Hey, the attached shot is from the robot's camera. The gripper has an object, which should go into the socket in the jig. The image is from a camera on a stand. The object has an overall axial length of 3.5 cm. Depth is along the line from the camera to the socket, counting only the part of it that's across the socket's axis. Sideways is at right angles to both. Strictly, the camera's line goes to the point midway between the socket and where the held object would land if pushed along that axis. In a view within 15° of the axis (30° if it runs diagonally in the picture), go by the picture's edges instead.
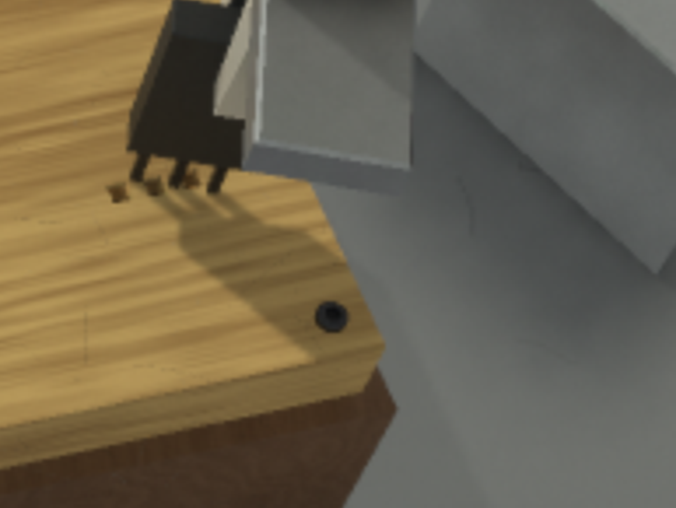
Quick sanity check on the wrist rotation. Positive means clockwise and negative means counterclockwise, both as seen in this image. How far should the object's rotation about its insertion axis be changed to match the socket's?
-24°

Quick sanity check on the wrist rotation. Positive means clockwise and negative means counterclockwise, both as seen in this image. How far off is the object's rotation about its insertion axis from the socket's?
24°

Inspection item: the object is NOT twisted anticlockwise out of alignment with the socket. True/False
True

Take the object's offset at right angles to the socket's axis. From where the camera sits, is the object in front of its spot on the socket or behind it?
behind

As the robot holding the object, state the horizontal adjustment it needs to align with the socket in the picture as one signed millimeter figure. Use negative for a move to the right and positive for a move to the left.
+2.0 mm

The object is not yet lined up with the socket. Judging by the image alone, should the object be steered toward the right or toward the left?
Toward the left
